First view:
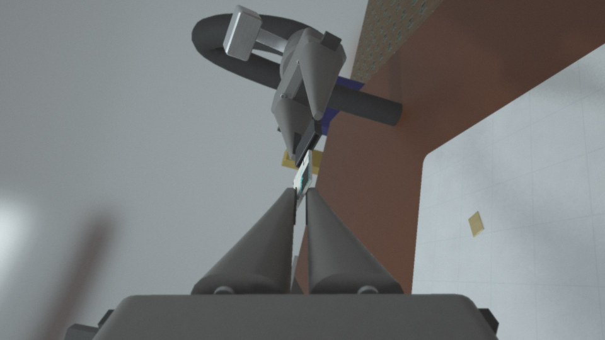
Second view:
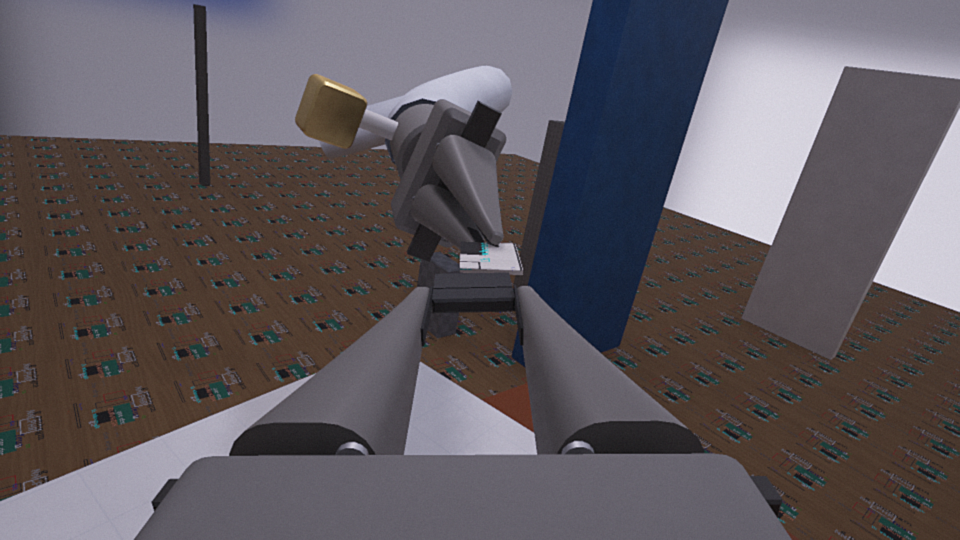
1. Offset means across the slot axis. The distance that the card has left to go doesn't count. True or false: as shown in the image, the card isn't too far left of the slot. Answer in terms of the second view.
True
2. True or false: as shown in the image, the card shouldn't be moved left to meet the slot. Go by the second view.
False
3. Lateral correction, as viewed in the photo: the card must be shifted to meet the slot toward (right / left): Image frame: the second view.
Left
